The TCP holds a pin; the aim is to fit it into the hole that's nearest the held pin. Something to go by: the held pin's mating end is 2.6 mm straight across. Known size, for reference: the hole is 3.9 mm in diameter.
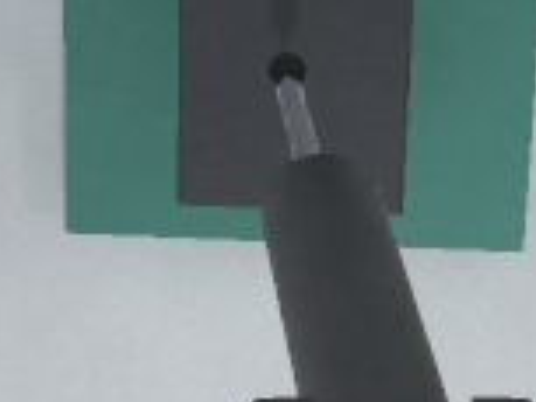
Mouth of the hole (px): [287, 70]
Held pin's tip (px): [285, 77]
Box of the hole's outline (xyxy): [268, 53, 305, 88]
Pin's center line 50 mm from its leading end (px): [343, 293]
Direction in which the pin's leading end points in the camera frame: [-0.14, -0.42, 0.90]
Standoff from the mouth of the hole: 2 mm
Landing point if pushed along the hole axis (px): [286, 70]
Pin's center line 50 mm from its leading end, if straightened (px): [261, 278]
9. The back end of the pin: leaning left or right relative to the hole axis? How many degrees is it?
Right, 8°
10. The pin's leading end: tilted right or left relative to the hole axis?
Left
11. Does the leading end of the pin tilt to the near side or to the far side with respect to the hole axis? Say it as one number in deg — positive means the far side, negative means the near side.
-1
